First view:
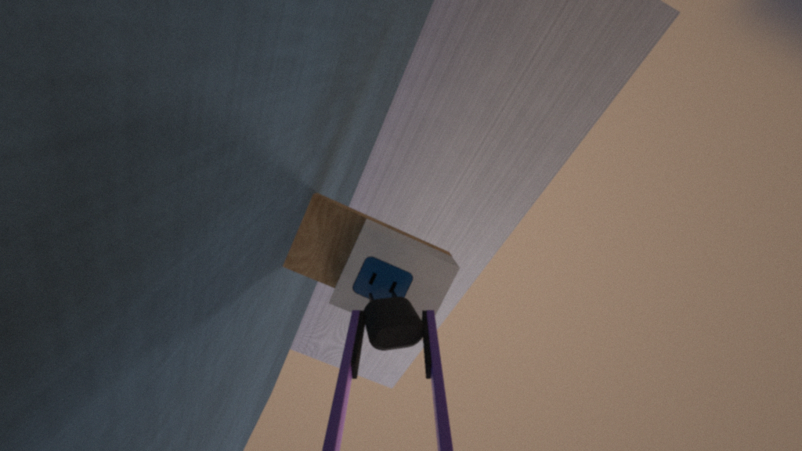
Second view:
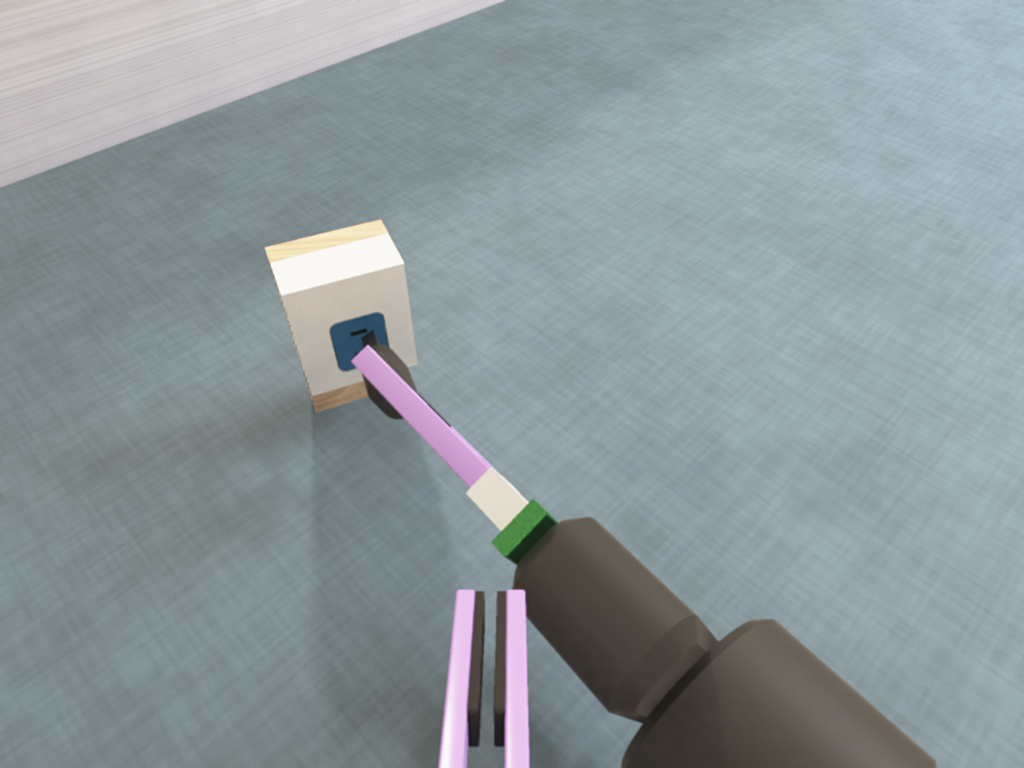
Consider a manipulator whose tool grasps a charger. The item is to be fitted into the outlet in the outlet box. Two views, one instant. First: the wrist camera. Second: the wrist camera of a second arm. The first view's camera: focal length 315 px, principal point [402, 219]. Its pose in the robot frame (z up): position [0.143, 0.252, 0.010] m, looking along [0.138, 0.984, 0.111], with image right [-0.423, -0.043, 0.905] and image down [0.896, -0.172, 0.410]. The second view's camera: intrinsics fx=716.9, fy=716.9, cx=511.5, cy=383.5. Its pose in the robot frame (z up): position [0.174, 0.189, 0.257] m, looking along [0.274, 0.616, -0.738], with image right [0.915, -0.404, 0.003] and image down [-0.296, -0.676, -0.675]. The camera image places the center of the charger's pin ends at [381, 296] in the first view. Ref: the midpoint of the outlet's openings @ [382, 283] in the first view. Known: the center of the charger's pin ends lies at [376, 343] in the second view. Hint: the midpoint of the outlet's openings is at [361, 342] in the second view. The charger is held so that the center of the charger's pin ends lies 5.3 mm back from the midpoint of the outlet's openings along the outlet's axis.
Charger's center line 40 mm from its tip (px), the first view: [397, 333]
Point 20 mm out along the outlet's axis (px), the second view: [373, 373]
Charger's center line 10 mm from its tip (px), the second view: [380, 356]
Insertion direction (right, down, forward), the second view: [-0.40, -0.68, 0.62]
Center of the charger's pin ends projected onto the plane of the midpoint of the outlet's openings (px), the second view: [372, 336]
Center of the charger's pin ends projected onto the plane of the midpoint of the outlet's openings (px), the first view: [381, 292]
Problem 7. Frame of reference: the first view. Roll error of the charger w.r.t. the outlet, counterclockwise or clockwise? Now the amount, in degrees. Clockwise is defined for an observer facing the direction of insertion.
Counterclockwise, 25.2°
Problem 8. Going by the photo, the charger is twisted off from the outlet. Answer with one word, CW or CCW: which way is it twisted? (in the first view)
CCW
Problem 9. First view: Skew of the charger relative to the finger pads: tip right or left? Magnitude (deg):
Left, 13.5°
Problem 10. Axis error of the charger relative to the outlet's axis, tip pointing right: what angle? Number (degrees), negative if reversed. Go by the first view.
-11.1
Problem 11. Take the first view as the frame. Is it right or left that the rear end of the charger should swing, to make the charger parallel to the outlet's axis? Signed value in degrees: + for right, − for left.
-11.1
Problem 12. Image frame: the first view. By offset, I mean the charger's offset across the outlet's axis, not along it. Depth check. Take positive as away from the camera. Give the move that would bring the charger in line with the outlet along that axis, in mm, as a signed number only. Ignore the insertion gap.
-6.0
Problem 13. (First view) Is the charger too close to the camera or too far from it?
Too far
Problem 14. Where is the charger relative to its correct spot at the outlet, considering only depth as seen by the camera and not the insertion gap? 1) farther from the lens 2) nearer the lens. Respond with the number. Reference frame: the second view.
2
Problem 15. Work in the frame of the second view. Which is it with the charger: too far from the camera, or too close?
Too close to the camera, 1.1 mm.
